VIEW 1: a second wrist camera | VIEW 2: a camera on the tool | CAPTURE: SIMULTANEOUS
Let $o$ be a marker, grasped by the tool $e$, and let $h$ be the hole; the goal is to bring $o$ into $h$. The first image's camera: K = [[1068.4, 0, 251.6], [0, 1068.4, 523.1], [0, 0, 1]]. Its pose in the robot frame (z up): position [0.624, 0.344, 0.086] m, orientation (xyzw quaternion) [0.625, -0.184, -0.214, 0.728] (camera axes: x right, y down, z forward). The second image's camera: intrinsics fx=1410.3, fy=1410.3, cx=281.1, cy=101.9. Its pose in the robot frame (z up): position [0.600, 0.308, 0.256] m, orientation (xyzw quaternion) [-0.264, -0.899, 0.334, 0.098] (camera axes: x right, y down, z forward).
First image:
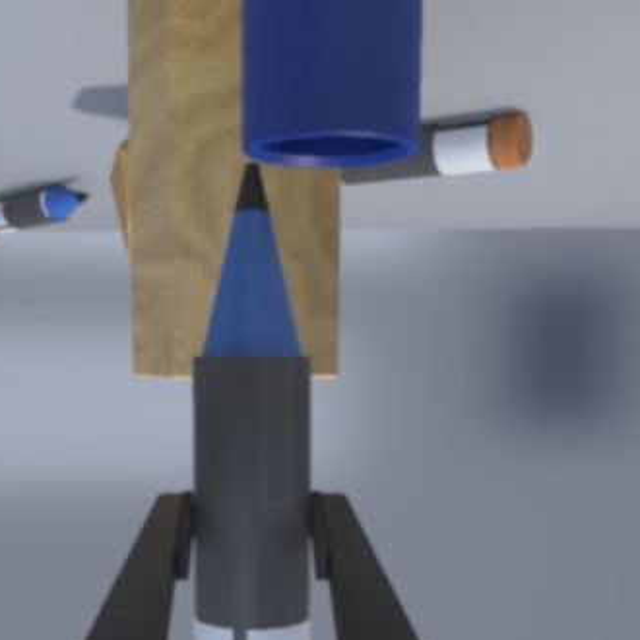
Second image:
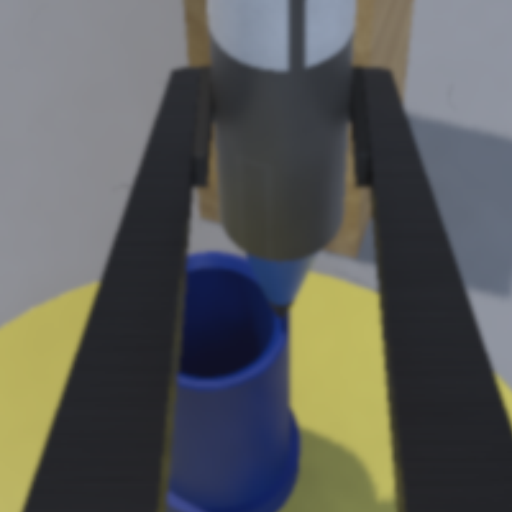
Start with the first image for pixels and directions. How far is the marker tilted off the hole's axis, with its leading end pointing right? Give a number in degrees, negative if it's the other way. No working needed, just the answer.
0
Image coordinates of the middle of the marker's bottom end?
(252, 163)
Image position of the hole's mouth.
(330, 152)
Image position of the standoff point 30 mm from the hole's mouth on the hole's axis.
(328, 352)
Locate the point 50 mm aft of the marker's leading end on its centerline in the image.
(252, 491)
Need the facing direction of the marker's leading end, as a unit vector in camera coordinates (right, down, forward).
[0.00, -0.99, -0.15]
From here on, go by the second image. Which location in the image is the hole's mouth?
(210, 316)
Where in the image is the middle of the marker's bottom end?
(281, 314)
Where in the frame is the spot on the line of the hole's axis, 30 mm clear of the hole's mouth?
(202, 209)
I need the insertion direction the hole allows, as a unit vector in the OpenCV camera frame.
[0.00, 0.65, 0.76]
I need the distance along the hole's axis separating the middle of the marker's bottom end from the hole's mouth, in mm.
2 mm
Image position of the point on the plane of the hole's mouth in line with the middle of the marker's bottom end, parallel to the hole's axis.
(281, 319)
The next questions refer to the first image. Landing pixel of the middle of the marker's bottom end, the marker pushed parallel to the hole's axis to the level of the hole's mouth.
(252, 152)
